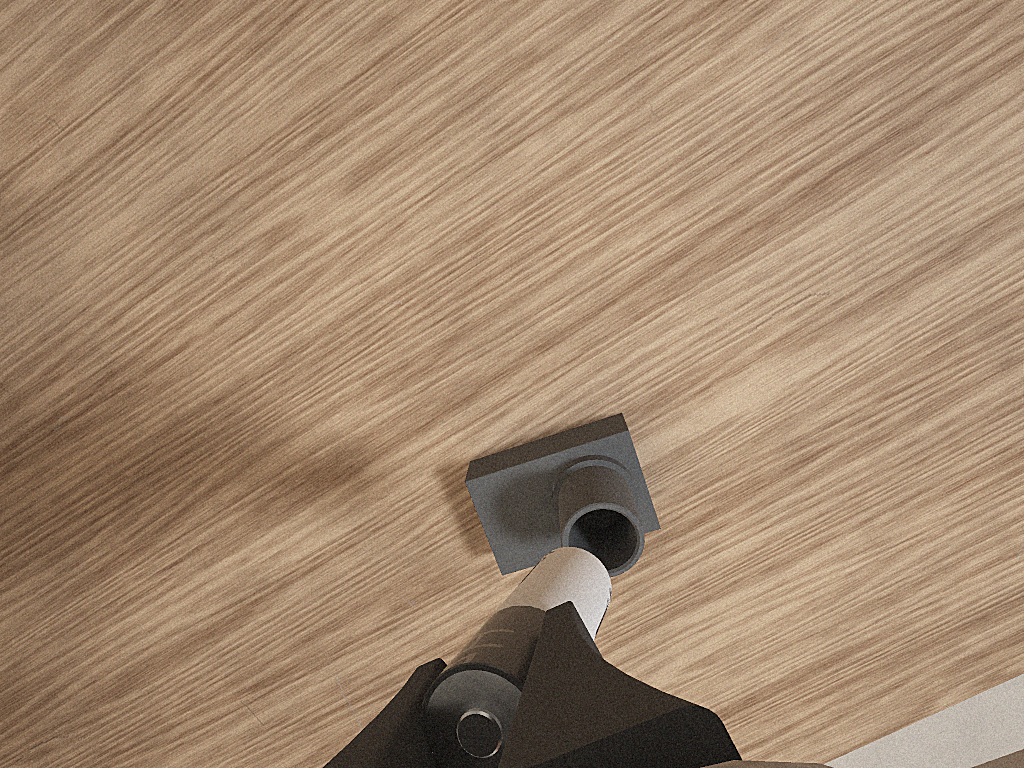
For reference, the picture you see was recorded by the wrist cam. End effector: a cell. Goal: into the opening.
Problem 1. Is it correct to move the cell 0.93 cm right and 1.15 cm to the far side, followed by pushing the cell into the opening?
No. Swing the cell's back end 11° right and 16° to the far side, pivoting on its tip. Then make that move, and push it straight in.
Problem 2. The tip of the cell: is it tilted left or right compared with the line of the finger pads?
right
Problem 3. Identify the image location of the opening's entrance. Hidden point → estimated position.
(602, 541)
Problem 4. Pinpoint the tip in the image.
(571, 586)
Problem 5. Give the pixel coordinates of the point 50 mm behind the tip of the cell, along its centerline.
(511, 682)
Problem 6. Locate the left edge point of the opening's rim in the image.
(568, 545)
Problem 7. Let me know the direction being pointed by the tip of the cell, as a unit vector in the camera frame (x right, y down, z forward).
[0.27, -0.02, 0.96]
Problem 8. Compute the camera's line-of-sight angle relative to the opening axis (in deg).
28°
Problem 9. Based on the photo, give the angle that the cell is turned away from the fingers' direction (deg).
16°
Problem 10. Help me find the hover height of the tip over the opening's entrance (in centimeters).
4.02 cm
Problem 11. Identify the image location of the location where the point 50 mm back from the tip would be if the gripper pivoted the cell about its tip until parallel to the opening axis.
(585, 760)
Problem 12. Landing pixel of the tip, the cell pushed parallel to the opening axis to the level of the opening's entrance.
(565, 508)
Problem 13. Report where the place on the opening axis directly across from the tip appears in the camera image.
(618, 626)
